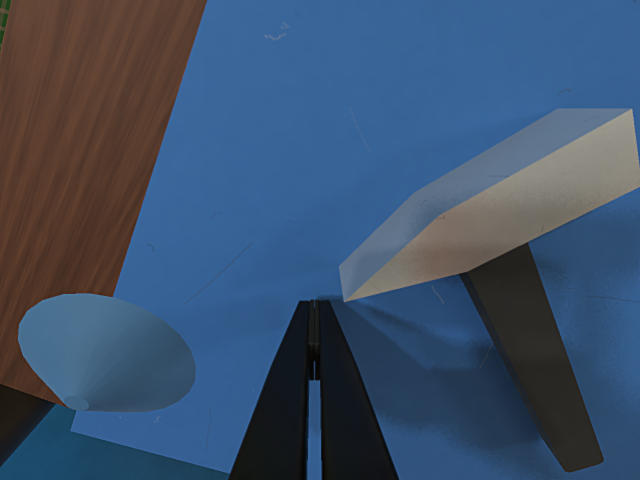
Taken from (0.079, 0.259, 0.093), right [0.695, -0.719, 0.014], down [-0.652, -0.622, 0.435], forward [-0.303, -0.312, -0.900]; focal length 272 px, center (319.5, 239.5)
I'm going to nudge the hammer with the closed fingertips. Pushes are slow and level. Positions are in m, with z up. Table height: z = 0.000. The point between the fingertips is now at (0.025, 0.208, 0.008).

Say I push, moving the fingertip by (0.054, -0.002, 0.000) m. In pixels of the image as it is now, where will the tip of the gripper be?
(429, 230)

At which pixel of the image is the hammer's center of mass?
(488, 231)

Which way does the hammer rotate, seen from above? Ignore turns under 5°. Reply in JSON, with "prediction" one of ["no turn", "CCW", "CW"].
{"prediction": "CW"}

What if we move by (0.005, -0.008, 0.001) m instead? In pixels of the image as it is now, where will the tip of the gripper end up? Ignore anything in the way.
(337, 321)
